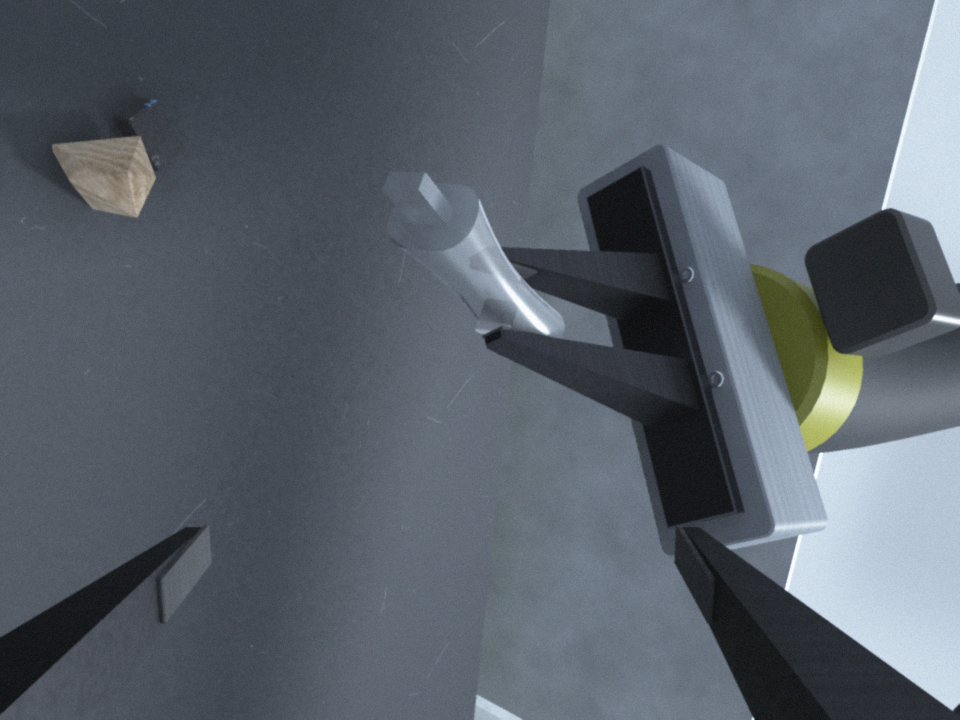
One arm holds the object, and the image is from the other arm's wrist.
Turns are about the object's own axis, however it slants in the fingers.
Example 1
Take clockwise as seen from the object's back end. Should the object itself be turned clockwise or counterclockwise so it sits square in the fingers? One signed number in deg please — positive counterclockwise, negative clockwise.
-26
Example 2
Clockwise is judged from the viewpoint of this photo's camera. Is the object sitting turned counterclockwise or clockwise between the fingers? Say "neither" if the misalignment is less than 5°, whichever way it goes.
clockwise
